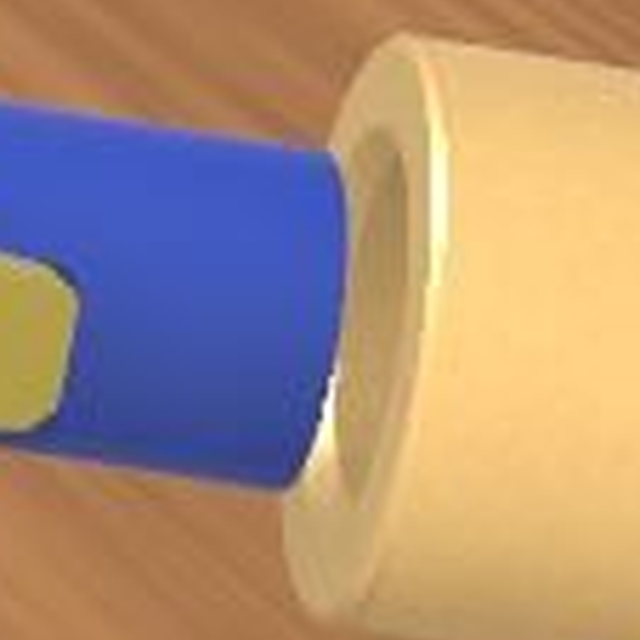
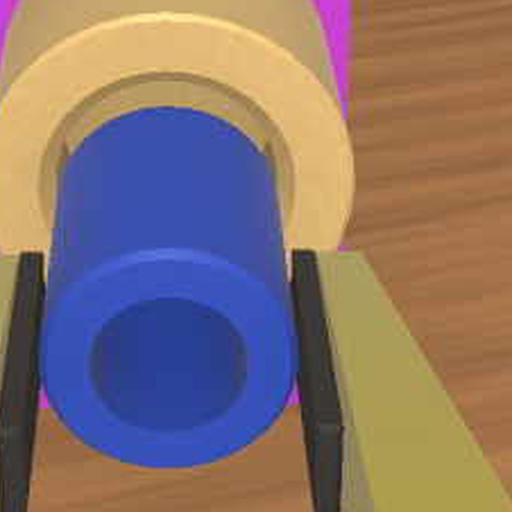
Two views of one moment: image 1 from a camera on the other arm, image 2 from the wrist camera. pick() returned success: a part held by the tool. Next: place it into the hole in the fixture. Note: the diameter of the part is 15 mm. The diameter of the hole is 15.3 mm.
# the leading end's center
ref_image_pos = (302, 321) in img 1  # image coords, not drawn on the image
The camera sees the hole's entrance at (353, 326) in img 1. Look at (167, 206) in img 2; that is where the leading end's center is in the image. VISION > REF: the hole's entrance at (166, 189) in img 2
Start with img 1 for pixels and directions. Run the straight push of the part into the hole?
Yes. It's lined up and straight, so slide it straight in.
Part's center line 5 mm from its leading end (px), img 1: (188, 303)
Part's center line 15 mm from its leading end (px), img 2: (168, 325)
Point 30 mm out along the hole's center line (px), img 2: (169, 453)
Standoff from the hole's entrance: 2.2 mm
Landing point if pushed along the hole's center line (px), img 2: (166, 191)
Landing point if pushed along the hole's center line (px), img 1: (352, 329)
